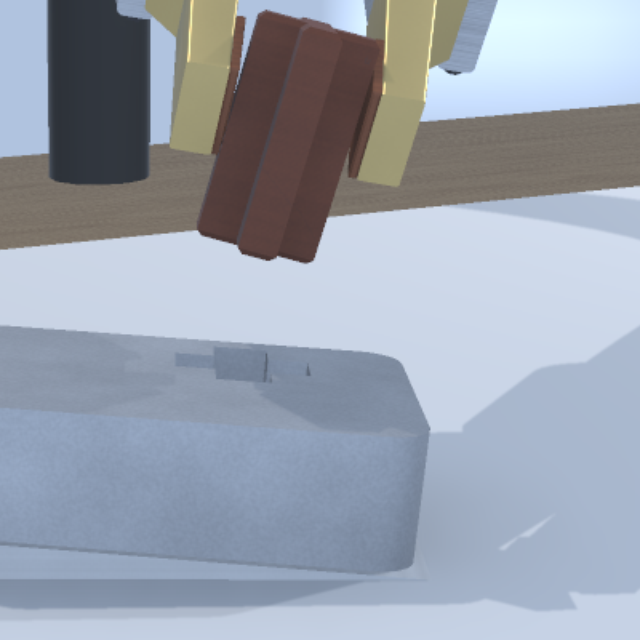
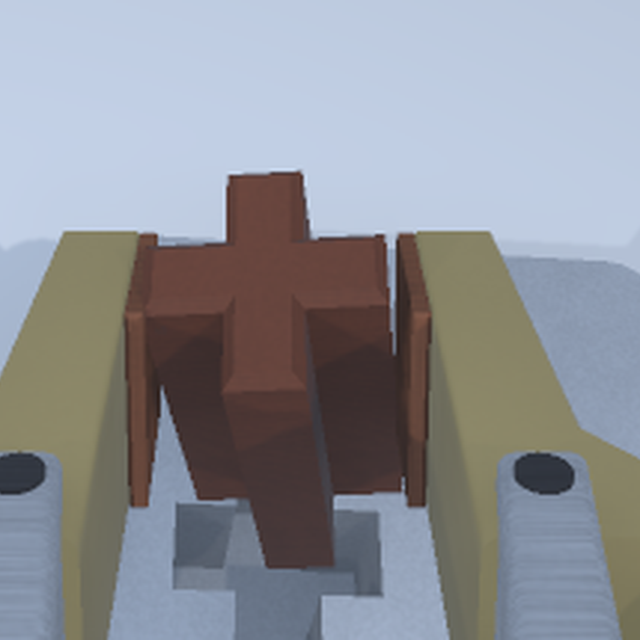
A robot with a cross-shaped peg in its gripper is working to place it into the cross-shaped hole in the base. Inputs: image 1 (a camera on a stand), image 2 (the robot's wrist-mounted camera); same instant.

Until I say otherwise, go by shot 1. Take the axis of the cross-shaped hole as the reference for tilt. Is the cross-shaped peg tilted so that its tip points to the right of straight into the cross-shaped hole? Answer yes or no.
no
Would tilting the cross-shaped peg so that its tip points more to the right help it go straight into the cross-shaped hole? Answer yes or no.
yes
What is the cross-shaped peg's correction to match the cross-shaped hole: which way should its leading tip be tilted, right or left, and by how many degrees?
Right, 11.3 degrees
